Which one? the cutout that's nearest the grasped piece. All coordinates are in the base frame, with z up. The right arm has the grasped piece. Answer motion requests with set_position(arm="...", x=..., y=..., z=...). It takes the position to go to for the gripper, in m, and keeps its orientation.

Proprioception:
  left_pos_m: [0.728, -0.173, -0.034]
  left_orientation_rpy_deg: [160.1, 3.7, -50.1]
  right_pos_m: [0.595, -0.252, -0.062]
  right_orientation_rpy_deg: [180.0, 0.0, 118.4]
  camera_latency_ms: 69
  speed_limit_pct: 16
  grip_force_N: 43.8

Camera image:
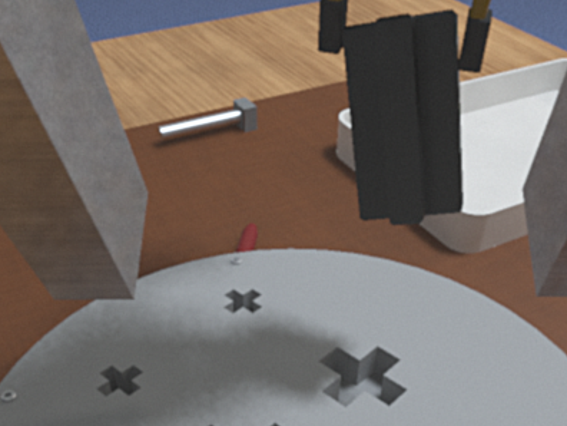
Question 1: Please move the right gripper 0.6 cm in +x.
set_position(arm="right", x=0.601, y=-0.252, z=-0.062)
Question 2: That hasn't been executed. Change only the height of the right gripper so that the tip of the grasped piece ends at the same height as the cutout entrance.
set_position(arm="right", x=0.595, y=-0.252, z=-0.131)
